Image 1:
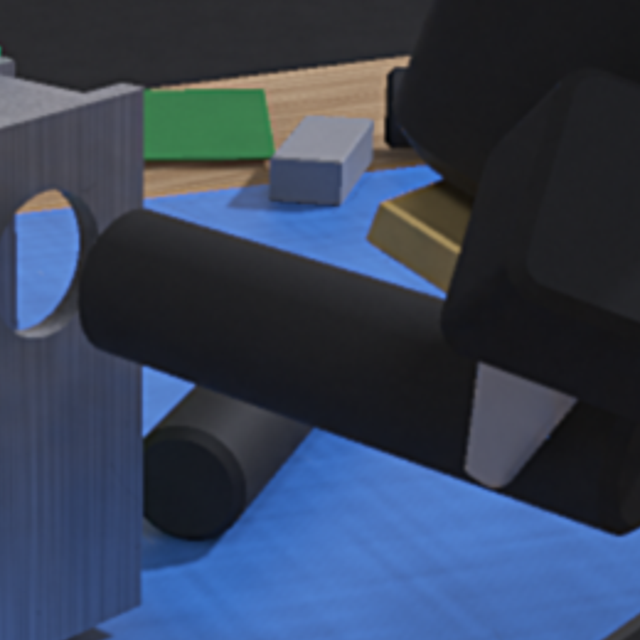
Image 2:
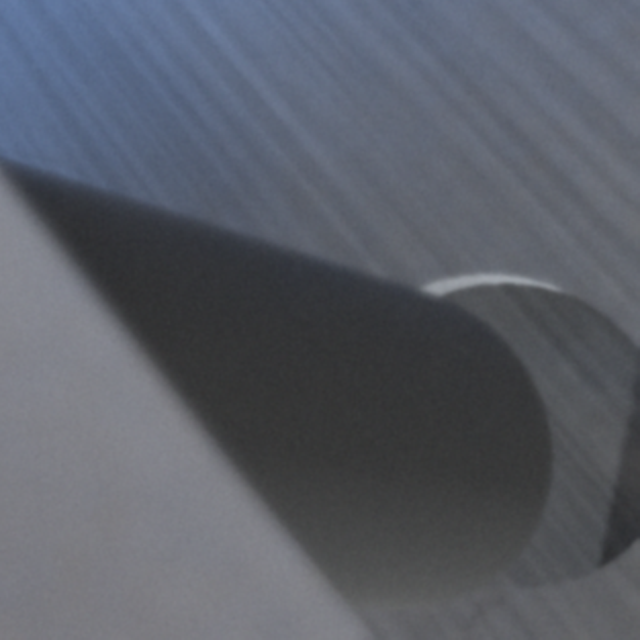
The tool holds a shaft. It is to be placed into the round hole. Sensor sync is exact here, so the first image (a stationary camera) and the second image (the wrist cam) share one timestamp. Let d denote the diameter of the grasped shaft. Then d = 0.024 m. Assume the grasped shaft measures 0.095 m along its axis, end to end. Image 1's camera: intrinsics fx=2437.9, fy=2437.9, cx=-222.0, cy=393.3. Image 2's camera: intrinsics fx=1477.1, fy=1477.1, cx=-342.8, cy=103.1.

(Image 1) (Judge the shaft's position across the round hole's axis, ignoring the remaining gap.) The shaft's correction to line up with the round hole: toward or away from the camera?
Toward
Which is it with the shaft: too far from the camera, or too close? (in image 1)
Too far from the camera, 4.4 mm.
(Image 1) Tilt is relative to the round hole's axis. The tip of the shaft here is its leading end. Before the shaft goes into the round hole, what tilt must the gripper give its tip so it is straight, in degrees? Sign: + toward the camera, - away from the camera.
-4.3°
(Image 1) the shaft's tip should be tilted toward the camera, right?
no
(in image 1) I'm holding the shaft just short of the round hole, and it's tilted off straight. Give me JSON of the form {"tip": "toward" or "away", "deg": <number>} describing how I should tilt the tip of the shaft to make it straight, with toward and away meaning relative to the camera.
{"tip": "away", "deg": 4.3}
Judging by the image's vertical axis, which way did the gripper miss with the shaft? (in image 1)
Up
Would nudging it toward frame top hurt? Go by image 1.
Yes
